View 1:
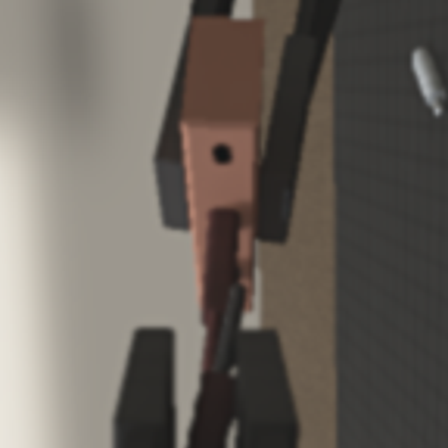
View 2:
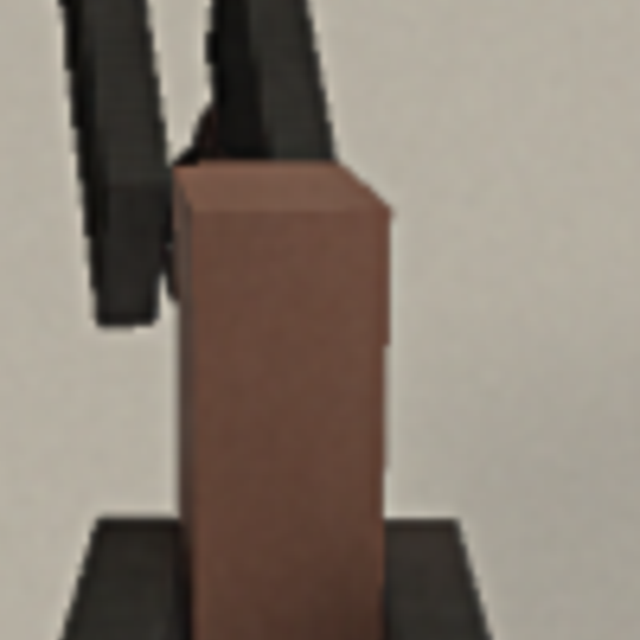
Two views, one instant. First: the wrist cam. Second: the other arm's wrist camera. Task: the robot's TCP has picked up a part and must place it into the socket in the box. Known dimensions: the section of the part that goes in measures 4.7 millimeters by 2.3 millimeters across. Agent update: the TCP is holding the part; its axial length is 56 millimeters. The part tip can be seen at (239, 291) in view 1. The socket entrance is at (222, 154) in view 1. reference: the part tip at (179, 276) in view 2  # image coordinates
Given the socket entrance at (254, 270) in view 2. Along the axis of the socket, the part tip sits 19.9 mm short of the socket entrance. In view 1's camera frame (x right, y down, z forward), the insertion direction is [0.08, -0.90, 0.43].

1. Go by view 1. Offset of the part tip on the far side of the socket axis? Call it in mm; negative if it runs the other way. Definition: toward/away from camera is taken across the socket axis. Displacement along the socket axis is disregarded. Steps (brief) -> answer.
View 1: tip at (239, 291), socket at (222, 154)
View 2: tip at (179, 276), socket at (254, 270)
Let g be the gap along the axis, d the offset away from view 1's camera, and s the offset to the right in view 1
s ≈ 3.9 mm
In view 1 it looks 18.6 mm out along the axis: 0.82 g + 0.57 d - 0.01 s = 18.6
In view 2 it looks 2.1 mm out along the axis: 0.21 g - 0.89 d + 0.4 s = 2.1
Solving: g = 19.9 mm, d = 4.1 mm
So: +4.1
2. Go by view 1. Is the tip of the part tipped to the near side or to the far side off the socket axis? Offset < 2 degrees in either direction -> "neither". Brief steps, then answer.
Tip at (239, 291)
20 mm back along its center line: (211, 423)
If it were straight, that would be at (231, 429)
The difference has a component of 2.7 px to the near side
At about 2.43 px/mm, that's 2.7 / 2.43 = 1.1 mm
Its back end leans asin(1.1 / 20) = 3° that way, so its tip points to the far side
So: far side
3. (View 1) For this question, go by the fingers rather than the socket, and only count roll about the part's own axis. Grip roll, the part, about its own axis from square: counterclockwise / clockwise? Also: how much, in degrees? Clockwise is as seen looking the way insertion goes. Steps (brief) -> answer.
Across its tip, its midline runs from (231, 289) to (248, 292)
Square in the fingers, that would run from (231, 290) to (248, 292)
So it's rolled about 1° clockwise
So: clockwise, 1 degree
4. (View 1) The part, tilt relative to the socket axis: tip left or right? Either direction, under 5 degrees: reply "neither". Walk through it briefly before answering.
Tip at (239, 291)
20 mm back along its center line: (211, 423)
If it were straight, that would be at (231, 429)
The difference has a component of 20.0 px left
At about 7.74 px/mm, that's 20.0 / 7.74 = 2.6 mm
Its back end leans asin(2.6 / 20) = 7° that way, so its tip points right
So: right
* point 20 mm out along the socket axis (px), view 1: (212, 277)
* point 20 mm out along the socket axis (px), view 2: (228, 219)
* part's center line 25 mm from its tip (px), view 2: (199, 203)
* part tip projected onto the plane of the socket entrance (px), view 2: (197, 334)
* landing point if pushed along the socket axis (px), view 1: (247, 171)
